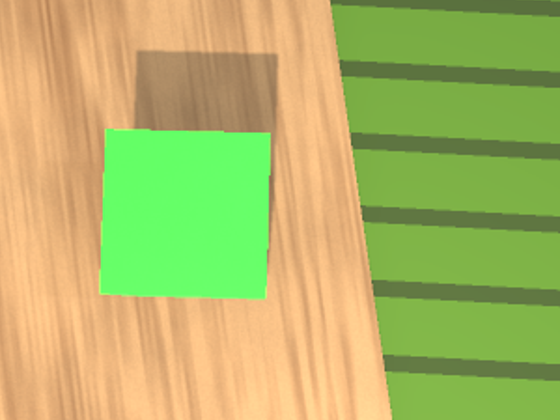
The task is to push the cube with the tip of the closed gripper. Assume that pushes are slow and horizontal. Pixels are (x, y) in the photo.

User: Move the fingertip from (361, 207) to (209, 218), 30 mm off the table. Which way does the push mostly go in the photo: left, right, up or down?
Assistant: left

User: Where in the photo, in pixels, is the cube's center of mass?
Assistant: (193, 223)

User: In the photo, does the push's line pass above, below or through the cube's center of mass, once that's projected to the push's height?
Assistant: Through it

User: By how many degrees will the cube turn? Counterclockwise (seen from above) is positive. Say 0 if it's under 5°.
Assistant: 0
